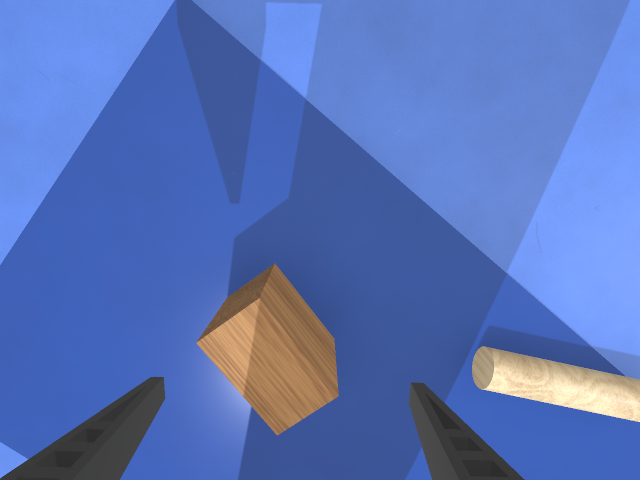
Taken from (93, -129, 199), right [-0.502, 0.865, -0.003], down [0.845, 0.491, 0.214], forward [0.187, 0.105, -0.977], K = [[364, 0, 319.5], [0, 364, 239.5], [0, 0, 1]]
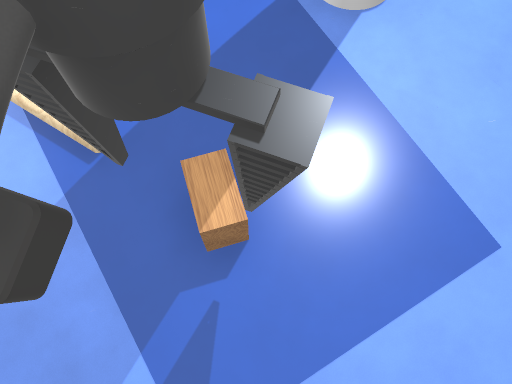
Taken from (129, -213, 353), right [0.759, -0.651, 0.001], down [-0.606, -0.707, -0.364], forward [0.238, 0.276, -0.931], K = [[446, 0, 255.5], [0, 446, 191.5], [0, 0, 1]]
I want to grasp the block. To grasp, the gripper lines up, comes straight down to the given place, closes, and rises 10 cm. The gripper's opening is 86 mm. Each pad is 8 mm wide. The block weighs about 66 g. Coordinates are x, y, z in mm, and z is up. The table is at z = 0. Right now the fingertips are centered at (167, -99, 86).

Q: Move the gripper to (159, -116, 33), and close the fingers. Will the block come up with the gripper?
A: No.

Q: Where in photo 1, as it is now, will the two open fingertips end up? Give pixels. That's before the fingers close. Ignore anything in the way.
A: (186, 291) and (363, 296)

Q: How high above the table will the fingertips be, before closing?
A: 33 mm

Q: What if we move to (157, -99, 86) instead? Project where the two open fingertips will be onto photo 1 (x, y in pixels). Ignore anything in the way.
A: (176, 365) and (426, 371)
